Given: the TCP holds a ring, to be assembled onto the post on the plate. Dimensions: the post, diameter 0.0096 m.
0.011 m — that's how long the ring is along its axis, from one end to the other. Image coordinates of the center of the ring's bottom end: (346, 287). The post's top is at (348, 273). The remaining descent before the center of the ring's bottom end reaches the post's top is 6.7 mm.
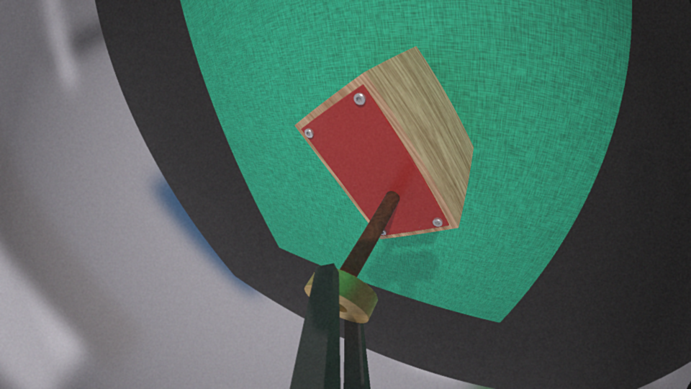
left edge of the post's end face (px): (340, 268)
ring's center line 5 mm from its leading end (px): (341, 295)
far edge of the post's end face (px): (346, 276)
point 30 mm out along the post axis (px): (316, 323)
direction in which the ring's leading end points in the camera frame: [0.45, -0.63, 0.63]
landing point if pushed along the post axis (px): (352, 276)
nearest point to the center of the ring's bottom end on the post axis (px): (341, 283)
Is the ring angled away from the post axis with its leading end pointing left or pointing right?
left
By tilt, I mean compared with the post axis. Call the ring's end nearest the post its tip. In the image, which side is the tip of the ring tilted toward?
Left
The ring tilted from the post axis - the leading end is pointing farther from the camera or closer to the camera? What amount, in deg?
0°
